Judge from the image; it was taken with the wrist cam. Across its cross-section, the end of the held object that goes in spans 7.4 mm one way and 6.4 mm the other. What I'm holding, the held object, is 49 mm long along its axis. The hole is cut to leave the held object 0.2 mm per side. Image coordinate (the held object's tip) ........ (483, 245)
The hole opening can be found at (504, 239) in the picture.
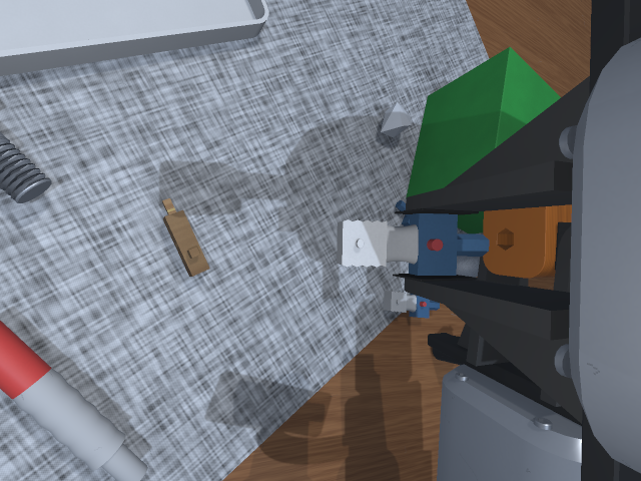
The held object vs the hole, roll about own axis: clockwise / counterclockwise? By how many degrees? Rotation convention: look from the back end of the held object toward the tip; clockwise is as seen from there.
0 degrees
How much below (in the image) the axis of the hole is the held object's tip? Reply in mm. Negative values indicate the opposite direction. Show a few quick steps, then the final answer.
Tip at (483, 245), hole at (504, 239)
Gap along the axis ≈ 11.7 mm
Pushed straight in, it lands at (509, 245)
Its miss has a component of 6.3 px toward the bottom of the picture
Scale that way ≈ 2.87 px/mm
Offset = 6.3 / 2.87 = 2.2 mm
Answer: 2.2
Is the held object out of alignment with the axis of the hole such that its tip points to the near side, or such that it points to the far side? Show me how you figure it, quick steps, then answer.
Tip at (483, 245)
30 mm back along its center line: (398, 243)
If it were straight, that would be at (406, 244)
The difference has a component of 10.2 px to the far side
At about 1.81 px/mm, that's 10.2 / 1.81 = 5.6 mm
Its back end leans asin(5.6 / 30) = 11° that way, so its tip points to the near side
Answer: Near side
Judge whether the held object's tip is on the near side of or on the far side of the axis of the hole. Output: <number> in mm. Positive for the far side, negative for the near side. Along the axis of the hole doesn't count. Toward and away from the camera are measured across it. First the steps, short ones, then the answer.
Tip at (483, 245), hole at (504, 239)
Gap along the axis ≈ 11.7 mm
Pushed straight in, it lands at (509, 245)
Its miss has a component of 4.8 px to the near side
Scale that way ≈ 2.42 px/mm
Offset = 4.8 / 2.42 = 2.0 mm
Answer: -2.0
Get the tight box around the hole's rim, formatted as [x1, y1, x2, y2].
[496, 228, 513, 249]
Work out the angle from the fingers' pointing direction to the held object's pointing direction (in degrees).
101 degrees
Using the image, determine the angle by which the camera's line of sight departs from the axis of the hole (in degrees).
42 degrees
